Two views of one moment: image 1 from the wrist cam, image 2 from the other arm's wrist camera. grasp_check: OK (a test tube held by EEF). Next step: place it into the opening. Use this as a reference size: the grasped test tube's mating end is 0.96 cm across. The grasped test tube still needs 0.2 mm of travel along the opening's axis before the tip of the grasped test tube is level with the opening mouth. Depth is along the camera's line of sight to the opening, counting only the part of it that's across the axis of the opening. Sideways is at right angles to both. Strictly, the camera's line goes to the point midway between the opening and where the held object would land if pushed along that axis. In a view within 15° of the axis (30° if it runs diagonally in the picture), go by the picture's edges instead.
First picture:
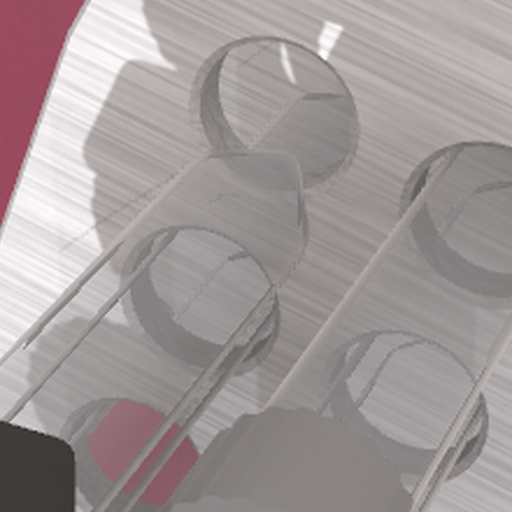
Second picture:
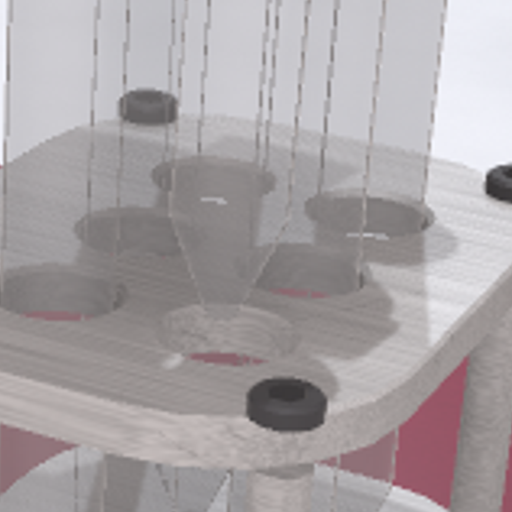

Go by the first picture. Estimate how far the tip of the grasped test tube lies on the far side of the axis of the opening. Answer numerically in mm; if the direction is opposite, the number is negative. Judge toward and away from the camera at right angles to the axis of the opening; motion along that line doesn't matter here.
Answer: +2.1
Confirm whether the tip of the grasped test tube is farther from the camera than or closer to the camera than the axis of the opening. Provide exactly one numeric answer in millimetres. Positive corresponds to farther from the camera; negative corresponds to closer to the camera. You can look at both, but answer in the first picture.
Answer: +2.1
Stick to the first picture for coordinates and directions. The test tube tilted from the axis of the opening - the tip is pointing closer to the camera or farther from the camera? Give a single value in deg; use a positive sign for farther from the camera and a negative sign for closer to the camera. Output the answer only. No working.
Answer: -1
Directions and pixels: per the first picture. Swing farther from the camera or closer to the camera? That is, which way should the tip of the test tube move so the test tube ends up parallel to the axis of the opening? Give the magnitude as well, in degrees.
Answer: Farther, 1 deg
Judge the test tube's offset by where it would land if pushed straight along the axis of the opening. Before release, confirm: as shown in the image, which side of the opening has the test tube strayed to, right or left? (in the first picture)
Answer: Right
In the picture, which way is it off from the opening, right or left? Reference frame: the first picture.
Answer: right
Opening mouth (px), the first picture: [272, 120]
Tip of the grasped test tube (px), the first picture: [283, 167]
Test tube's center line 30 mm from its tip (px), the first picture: [102, 374]
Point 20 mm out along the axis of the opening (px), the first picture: [160, 245]
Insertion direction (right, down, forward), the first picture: [0.44, -0.38, 0.82]
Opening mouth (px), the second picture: [226, 333]
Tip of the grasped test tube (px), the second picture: [220, 314]
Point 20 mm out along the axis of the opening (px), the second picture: [244, 96]
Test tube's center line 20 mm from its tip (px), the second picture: [240, 80]
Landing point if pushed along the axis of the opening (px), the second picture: [220, 316]
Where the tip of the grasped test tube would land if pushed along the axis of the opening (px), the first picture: [283, 166]
